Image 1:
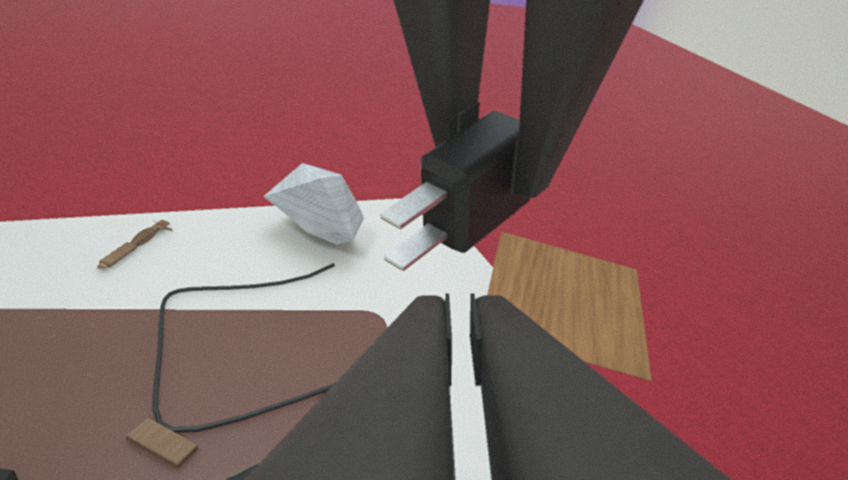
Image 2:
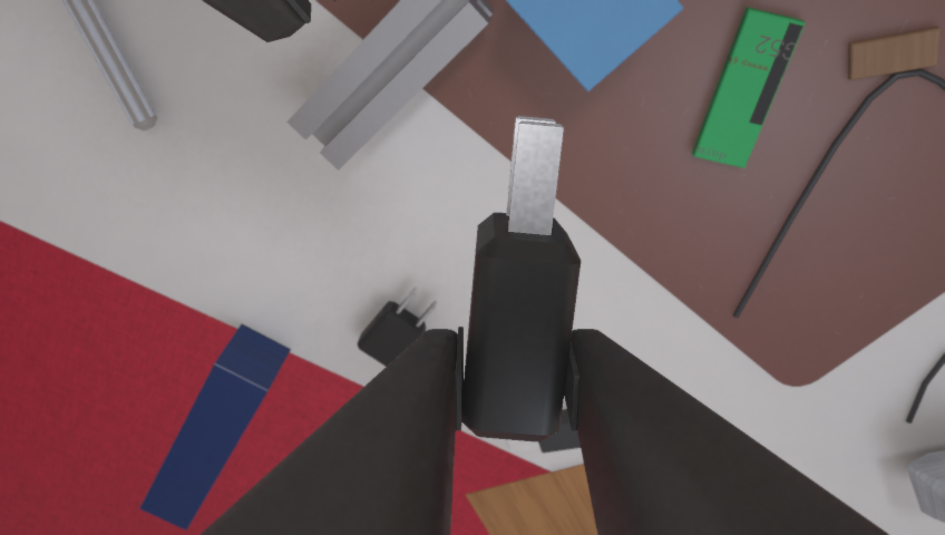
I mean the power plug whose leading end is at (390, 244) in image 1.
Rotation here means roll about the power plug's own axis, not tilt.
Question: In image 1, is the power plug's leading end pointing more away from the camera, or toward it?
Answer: Toward

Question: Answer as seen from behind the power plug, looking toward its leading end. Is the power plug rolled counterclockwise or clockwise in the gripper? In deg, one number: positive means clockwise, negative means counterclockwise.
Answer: -0.7
